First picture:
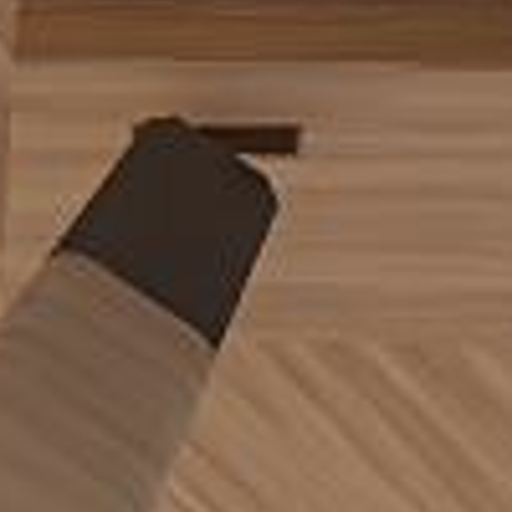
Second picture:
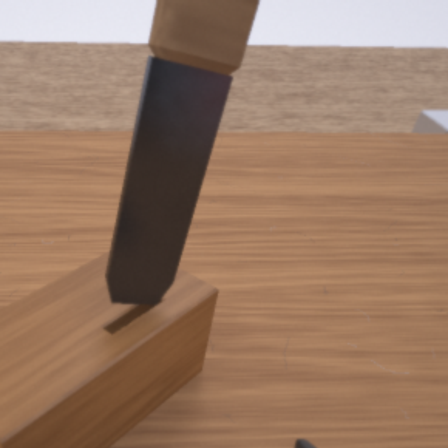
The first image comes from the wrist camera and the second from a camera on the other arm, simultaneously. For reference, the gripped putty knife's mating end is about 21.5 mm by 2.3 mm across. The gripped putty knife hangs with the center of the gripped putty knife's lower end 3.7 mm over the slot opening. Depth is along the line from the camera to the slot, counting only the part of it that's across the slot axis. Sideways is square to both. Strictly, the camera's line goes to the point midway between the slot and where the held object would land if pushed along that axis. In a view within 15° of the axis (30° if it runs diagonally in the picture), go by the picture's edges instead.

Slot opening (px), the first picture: (217, 141)
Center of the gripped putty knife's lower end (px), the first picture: (220, 149)
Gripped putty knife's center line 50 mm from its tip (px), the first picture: (141, 287)
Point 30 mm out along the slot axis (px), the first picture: (240, 217)
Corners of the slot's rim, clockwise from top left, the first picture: (136, 125), (302, 128), (297, 157), (133, 154)
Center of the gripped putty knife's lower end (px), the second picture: (134, 303)
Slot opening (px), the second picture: (134, 312)
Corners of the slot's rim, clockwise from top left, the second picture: (102, 326), (153, 293), (163, 299), (112, 333)
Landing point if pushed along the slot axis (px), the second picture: (133, 312)
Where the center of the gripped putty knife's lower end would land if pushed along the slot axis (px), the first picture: (217, 141)

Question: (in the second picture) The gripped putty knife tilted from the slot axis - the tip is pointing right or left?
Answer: Left

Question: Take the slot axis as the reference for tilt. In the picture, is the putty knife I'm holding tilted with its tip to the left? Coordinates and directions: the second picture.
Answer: Yes

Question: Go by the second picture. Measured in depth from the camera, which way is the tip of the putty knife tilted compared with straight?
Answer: Toward the camera

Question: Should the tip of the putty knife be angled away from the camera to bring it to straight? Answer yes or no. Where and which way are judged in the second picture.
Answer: yes

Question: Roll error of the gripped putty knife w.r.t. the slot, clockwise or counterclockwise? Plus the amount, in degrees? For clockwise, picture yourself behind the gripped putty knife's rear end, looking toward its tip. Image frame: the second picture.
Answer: Clockwise, 28°

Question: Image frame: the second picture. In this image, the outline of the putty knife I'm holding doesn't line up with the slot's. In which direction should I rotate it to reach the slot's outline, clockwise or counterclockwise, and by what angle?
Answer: Counterclockwise, 28°.
